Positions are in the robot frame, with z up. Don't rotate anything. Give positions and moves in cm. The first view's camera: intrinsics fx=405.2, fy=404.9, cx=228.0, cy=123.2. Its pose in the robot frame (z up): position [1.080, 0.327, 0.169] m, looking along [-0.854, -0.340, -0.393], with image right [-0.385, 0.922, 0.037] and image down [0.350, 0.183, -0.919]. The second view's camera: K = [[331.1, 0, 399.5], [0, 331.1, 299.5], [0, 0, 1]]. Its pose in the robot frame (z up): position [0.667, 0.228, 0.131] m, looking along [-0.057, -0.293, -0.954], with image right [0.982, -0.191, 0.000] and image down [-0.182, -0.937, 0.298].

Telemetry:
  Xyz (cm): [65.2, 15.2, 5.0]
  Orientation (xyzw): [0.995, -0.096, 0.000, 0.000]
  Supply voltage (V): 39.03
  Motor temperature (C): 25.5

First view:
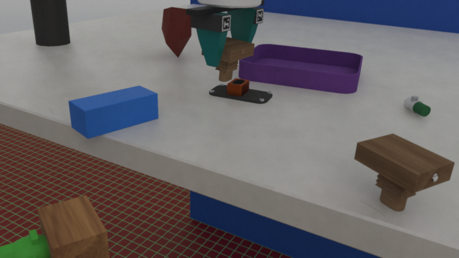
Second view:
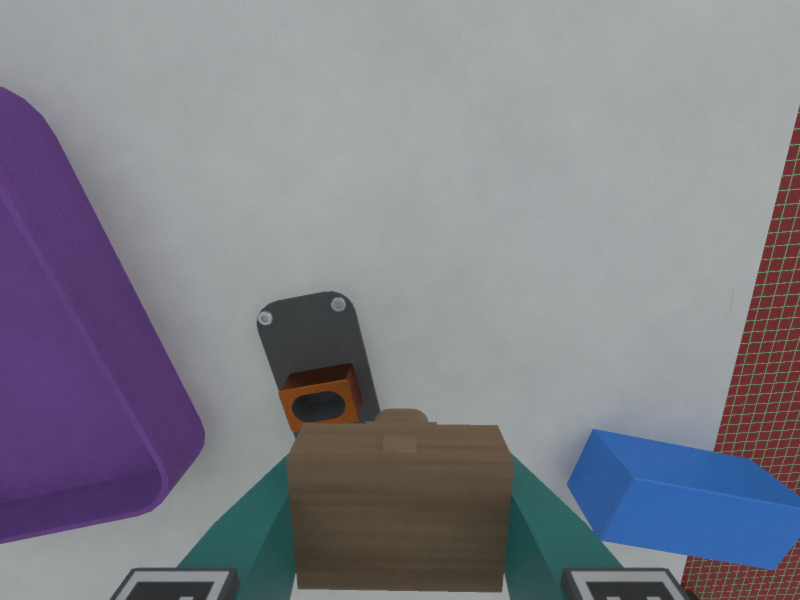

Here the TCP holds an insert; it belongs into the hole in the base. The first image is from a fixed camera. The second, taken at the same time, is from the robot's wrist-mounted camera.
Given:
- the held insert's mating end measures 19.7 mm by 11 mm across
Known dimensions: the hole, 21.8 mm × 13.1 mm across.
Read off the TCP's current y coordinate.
15.2 cm
